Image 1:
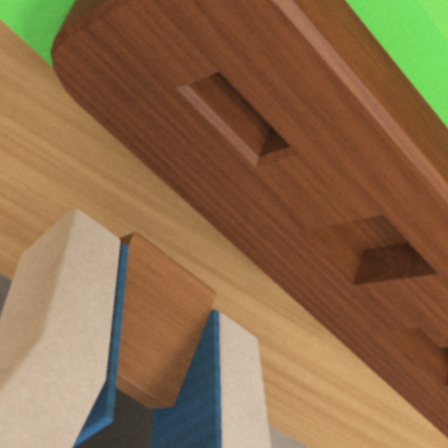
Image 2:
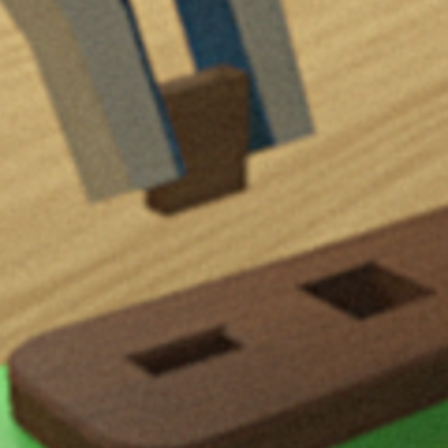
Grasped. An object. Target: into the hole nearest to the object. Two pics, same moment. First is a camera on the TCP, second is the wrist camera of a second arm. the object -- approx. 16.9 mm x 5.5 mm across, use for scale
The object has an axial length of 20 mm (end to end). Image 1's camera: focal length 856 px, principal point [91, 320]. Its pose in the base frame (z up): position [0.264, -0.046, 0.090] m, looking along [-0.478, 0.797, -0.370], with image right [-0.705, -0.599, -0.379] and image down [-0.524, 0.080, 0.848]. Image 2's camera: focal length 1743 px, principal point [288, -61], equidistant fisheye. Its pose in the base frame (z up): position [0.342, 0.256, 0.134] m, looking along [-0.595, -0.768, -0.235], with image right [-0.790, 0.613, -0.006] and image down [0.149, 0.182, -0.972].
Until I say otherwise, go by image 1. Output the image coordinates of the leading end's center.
[166, 264]
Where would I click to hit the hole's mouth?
[237, 121]
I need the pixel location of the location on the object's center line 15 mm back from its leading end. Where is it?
[130, 350]
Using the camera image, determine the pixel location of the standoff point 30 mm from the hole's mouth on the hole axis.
[173, 277]
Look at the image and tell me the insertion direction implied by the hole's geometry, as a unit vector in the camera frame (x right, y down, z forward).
[0.38, -0.85, 0.37]
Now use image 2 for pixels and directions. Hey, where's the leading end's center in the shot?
[196, 201]
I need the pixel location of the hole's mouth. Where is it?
[191, 350]
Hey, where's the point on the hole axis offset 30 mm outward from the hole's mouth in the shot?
[186, 179]
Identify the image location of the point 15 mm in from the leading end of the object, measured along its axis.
[194, 110]
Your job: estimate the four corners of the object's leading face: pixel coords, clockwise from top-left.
[148, 210], [225, 184], [244, 192], [166, 218]
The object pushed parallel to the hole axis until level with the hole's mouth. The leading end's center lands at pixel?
[201, 356]
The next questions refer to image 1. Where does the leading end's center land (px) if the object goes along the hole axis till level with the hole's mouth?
[225, 126]
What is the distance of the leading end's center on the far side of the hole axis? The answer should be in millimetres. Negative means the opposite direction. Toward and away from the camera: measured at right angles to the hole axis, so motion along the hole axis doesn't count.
+2.3
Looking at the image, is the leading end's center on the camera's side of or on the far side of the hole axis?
far side
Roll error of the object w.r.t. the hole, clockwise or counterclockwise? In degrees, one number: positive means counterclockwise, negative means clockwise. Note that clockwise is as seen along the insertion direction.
+5.3
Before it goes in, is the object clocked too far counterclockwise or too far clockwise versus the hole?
counterclockwise
